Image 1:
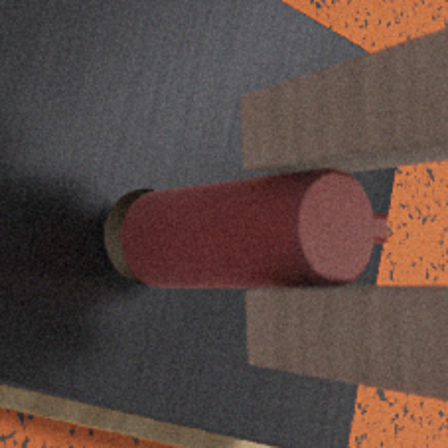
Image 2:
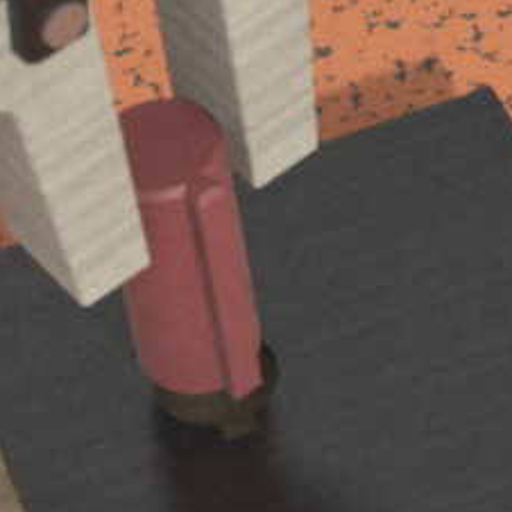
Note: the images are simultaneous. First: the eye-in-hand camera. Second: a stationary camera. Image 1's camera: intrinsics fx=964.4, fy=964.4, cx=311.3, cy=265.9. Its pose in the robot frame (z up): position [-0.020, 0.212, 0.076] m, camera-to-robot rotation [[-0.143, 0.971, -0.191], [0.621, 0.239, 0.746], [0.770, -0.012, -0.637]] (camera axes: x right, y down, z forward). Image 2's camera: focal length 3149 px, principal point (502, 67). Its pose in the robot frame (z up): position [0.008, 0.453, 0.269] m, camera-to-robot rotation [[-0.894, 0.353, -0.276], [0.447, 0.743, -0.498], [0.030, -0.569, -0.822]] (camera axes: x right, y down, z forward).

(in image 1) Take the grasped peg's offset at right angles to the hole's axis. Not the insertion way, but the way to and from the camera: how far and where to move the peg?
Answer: 1.0 mm farther from the camera

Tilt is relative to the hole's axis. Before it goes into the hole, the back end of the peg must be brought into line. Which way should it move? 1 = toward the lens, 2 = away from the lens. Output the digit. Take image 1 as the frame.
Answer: 1

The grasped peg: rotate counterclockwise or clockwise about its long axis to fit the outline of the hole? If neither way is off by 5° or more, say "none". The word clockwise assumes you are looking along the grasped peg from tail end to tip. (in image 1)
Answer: clockwise

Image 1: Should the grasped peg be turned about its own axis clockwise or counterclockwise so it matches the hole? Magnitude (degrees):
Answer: clockwise, 18°

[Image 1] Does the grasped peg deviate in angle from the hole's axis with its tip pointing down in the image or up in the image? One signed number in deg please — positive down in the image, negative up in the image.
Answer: -4

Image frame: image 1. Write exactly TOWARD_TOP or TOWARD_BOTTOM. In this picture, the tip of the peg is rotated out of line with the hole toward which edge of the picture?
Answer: TOWARD_TOP
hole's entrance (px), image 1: (148, 237)
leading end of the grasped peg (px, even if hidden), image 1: (159, 239)
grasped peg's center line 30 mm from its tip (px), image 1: (313, 229)
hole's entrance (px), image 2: (215, 375)
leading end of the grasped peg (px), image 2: (199, 347)
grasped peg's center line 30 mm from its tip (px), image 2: (162, 169)
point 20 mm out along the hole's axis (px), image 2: (193, 249)
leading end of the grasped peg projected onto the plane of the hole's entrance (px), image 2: (204, 374)
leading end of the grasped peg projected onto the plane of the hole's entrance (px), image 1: (143, 242)
